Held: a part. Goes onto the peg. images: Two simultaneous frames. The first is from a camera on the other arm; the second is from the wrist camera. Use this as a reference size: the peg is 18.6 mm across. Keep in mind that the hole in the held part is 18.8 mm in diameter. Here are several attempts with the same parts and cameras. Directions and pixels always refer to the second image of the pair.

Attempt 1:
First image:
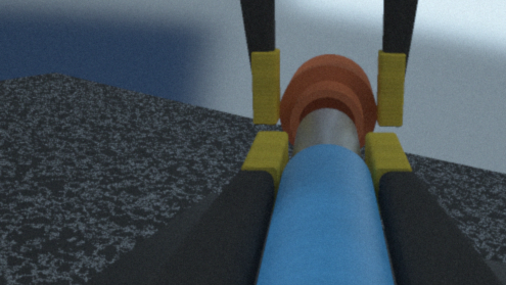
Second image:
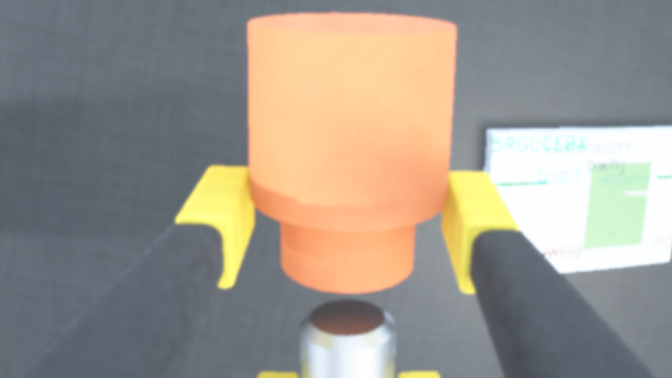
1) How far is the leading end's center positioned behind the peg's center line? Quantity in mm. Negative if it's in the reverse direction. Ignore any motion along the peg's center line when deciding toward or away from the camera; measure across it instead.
-0.1
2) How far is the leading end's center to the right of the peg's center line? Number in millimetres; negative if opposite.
0.0
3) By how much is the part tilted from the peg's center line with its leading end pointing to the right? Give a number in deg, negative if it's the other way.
-1.6
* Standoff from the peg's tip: 11.6 mm

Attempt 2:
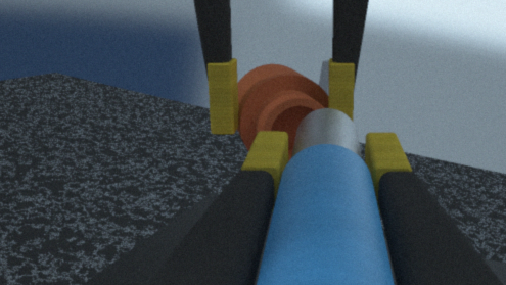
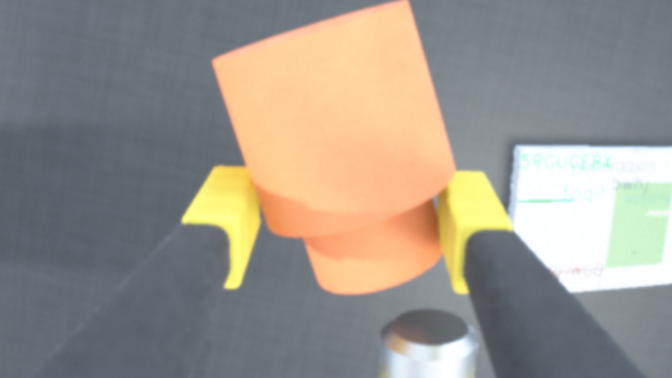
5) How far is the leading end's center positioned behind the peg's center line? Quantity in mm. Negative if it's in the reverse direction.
2.2
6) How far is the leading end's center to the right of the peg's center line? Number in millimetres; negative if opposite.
-9.8
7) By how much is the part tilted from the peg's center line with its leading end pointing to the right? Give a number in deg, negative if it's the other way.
18.0
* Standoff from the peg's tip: 12.0 mm

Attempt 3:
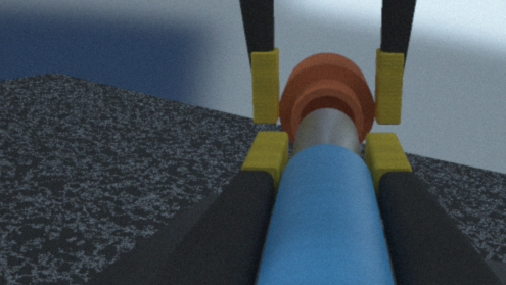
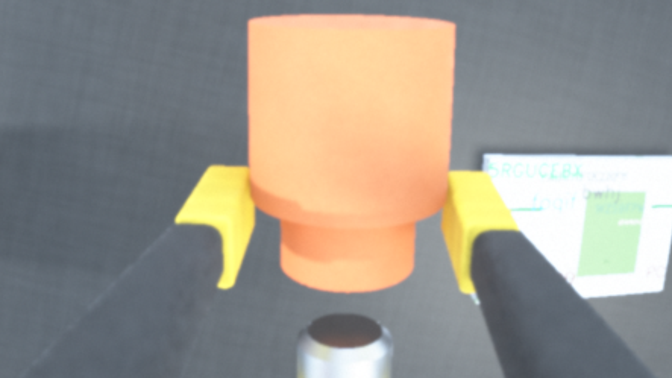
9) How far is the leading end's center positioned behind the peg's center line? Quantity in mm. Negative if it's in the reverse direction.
0.0
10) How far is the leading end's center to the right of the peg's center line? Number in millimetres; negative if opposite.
0.1
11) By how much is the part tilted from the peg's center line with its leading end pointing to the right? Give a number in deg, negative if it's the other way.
0.3
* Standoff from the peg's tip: 14.1 mm

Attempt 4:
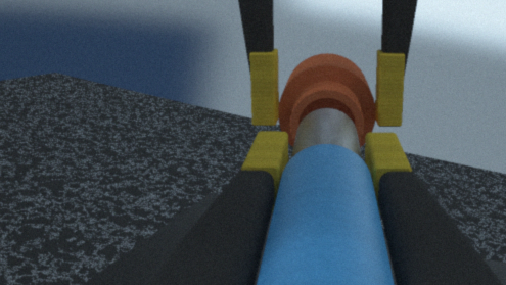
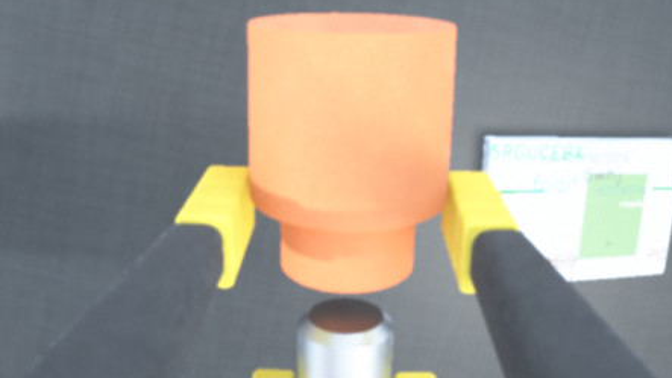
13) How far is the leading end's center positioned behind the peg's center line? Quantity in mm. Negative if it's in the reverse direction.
0.0
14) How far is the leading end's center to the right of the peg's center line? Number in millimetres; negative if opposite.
0.0
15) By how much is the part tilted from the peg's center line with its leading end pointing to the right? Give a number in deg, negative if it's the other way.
0.0
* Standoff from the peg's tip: 11.1 mm

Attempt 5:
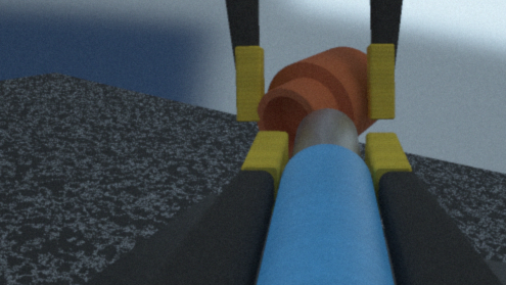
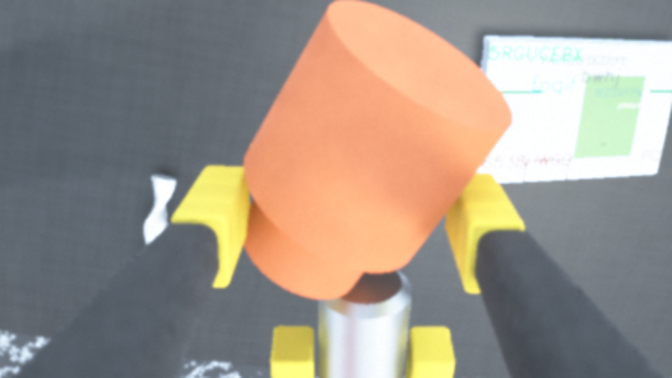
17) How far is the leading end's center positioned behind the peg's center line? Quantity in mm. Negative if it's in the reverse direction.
-1.2
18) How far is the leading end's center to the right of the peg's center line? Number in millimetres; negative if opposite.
-13.0
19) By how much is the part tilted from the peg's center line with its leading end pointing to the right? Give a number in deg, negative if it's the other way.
-27.6
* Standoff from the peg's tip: 8.1 mm
